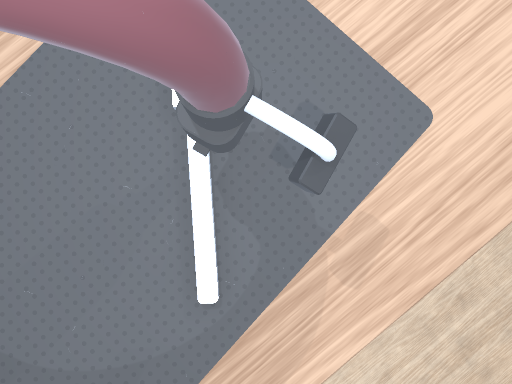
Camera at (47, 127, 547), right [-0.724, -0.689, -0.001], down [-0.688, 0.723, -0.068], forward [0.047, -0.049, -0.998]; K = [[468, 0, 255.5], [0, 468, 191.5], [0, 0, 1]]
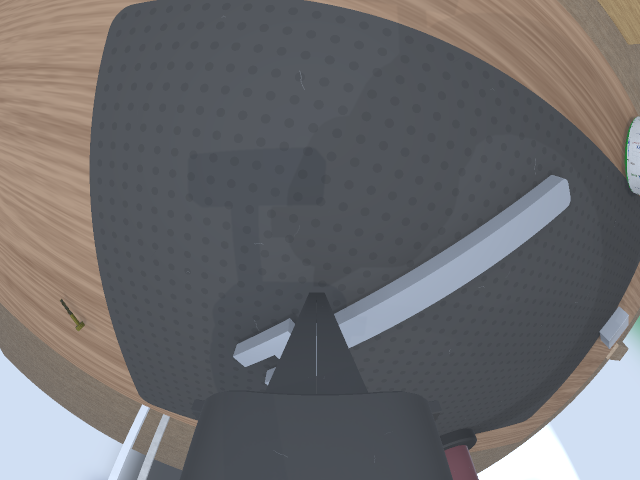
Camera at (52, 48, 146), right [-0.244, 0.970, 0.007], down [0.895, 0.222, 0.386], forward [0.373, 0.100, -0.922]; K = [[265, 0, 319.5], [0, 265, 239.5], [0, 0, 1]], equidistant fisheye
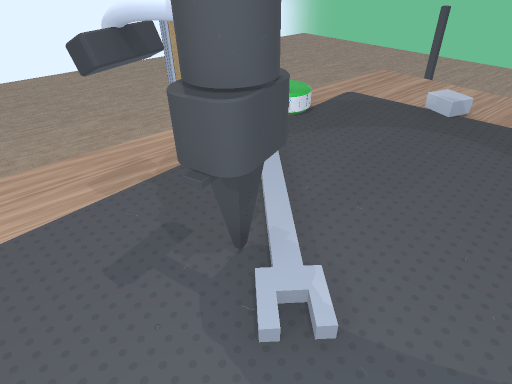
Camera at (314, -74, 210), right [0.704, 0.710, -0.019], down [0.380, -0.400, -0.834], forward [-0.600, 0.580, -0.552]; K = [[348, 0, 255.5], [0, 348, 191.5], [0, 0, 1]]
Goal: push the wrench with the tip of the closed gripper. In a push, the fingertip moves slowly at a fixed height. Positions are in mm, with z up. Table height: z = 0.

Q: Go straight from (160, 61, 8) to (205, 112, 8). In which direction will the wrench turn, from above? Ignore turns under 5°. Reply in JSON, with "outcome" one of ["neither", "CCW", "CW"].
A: {"outcome": "CCW"}
